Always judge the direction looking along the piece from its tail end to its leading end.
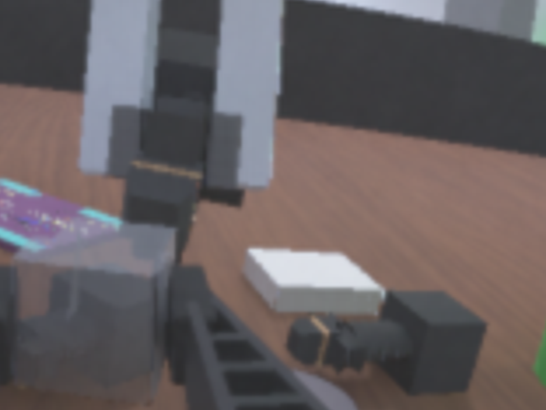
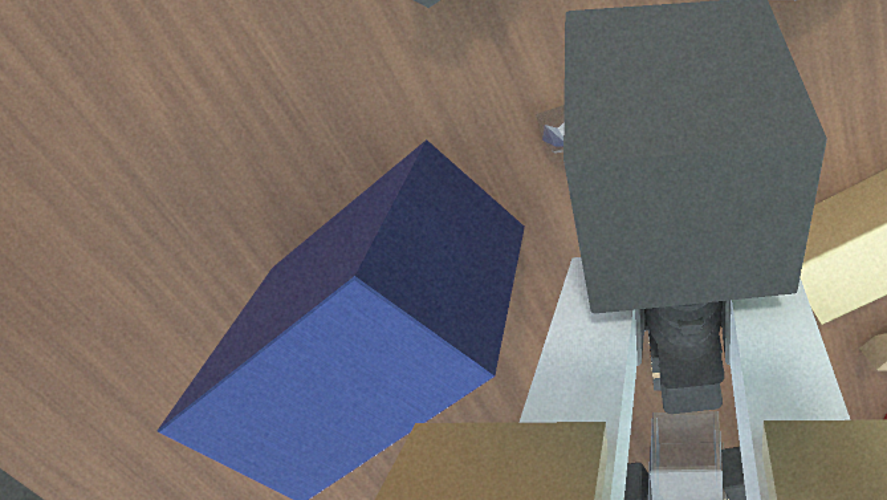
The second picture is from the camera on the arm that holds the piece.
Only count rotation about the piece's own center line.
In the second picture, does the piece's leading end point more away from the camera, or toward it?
away
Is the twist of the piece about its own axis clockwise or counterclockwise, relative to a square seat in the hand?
counterclockwise
